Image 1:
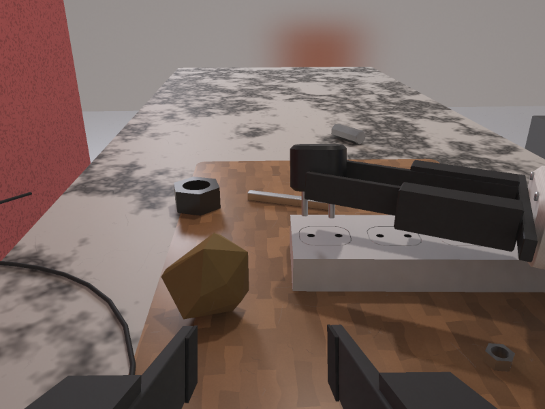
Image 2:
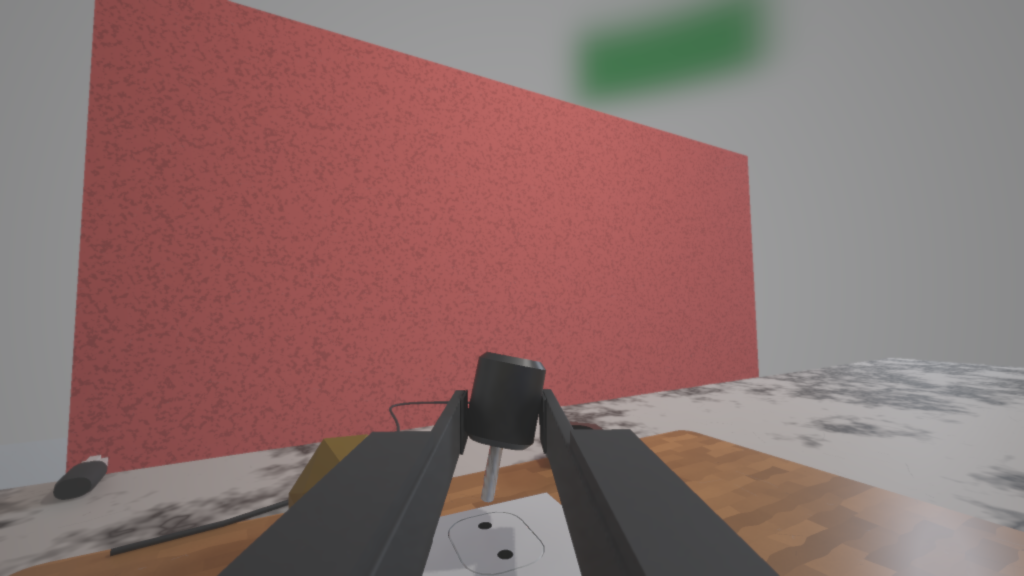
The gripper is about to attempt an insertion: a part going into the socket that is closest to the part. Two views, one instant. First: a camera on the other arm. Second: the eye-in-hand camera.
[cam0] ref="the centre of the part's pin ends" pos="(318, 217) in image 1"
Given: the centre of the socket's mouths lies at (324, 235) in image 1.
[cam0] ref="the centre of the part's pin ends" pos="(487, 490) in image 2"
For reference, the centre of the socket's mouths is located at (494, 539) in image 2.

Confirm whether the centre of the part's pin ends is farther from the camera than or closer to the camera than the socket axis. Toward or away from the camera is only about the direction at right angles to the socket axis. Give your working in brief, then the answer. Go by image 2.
Image 2: tip at (487, 490), socket at (494, 539)
Image 1: tip at (318, 217), socket at (324, 235)
Let g be the gap along the axis, d the offset away from image 2's camera, and s the offset to the right in image 2
s ≈ -2.2 mm
In image 2 it looks 14.8 mm out along the axis: 0.87 g + 0.49 d = 14.8
In image 1 it looks -5.2 mm across the axis (right is positive): -0.97 d + 0.24 s = -5.2
Solving: g = 14.3 mm, d = 4.8 mm
So: Farther

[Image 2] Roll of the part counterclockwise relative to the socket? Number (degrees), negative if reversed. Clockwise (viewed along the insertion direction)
-23

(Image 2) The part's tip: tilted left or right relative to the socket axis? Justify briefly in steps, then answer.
Tip at (487, 490)
30 mm back along its center line: (503, 405)
If it were straight, that would be at (487, 406)
The difference has a component of 16.7 px right
At about 2.7 px/mm, that's 16.7 / 2.7 = 6.2 mm
Its tail end leans asin(6.2 / 30) = 12° that way, so its tip points left
So: Left

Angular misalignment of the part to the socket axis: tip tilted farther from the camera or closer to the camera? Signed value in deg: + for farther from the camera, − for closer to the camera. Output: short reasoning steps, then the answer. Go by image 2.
If it were straight, the part would be seen about 66° from end-on
It's seen about 72° from end-on
Its tail end leans 72 - 66 = 6° farther from the camera, so its tip points closer to the camera
So: -6

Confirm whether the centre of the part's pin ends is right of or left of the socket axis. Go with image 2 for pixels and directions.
Left

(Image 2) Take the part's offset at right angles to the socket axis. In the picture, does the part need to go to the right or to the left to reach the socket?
It needs to go to the right.
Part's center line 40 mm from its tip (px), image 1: (318, 157)
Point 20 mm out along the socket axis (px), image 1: (326, 209)
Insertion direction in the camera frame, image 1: [0.00, 0.91, 0.41]
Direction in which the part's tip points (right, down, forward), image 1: [0.02, 0.98, 0.19]
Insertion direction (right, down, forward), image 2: [0.01, 1.00, -0.07]
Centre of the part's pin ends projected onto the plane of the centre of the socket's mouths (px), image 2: (488, 531)
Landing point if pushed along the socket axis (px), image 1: (317, 235)
